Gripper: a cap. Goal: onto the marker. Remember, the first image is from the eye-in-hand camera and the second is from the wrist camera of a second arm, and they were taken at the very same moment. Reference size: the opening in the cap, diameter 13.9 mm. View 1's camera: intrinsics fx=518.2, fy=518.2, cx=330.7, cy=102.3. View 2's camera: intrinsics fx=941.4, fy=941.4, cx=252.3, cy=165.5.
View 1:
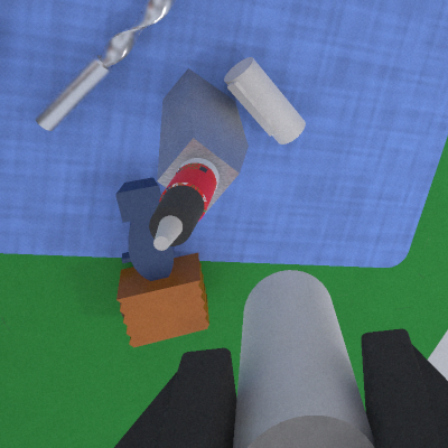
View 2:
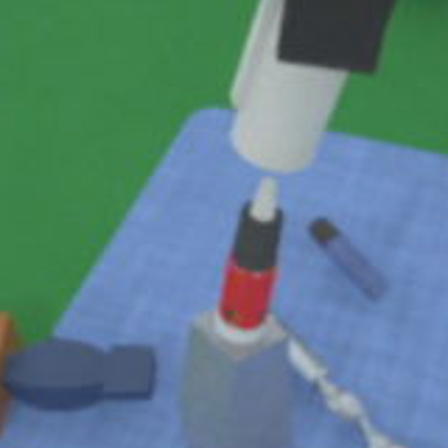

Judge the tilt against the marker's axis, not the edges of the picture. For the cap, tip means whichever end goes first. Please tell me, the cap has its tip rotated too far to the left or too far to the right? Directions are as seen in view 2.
Too far to the left.

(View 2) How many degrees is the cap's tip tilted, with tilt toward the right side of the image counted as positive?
-8°

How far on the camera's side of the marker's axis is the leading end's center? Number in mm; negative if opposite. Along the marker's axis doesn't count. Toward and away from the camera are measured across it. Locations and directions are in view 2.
+32.1

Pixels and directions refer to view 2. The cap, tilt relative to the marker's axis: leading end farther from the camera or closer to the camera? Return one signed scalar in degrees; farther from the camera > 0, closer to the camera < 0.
+4

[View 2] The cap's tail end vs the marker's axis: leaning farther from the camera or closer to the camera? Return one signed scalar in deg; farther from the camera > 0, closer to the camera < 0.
-4

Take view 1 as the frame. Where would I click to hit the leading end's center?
x=288, y=313

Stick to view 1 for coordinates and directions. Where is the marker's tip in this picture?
x=161, y=243

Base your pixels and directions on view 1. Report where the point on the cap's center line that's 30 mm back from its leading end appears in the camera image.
x=299, y=411

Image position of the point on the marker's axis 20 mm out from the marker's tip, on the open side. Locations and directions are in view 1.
x=137, y=286

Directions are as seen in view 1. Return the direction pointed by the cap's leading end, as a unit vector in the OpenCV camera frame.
[-0.13, -0.06, 0.99]

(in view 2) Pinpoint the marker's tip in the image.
x=269, y=181

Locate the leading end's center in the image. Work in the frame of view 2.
x=271, y=145

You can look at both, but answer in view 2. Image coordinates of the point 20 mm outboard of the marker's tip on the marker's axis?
x=282, y=114

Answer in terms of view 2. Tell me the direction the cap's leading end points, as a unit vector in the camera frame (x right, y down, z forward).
[-0.28, 0.75, 0.60]

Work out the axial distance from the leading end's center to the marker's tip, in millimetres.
30.5 mm

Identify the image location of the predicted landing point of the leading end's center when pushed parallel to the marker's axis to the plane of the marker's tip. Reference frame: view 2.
x=248, y=258

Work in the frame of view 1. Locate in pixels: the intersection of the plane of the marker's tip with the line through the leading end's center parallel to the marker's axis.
x=290, y=243

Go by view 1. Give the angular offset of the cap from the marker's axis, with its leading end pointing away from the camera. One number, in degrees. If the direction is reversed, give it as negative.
+8

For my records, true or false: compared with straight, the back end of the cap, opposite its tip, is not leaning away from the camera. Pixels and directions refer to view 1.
True
